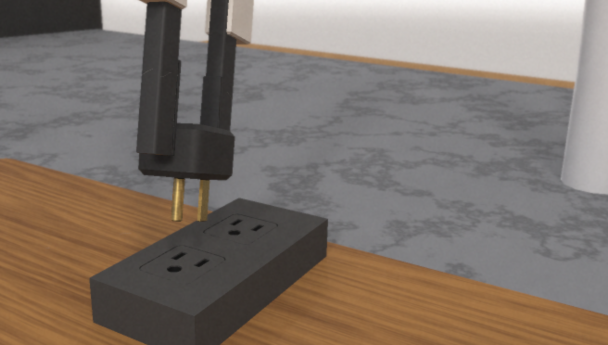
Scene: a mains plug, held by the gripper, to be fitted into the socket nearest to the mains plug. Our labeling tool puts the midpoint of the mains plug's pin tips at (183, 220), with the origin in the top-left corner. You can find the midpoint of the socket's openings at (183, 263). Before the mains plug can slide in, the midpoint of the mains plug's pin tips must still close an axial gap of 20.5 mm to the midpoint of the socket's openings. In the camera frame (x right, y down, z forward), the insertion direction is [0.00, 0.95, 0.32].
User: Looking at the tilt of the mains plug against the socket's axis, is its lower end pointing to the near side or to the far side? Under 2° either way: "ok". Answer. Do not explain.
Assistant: near side

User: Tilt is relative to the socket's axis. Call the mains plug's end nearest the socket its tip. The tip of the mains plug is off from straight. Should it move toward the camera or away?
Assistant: away

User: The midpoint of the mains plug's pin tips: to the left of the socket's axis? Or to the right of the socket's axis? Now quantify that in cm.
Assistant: right, 0.07 cm
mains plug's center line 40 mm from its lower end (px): (190, 127)
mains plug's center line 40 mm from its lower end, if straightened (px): (180, 129)
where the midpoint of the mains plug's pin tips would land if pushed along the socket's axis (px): (184, 263)
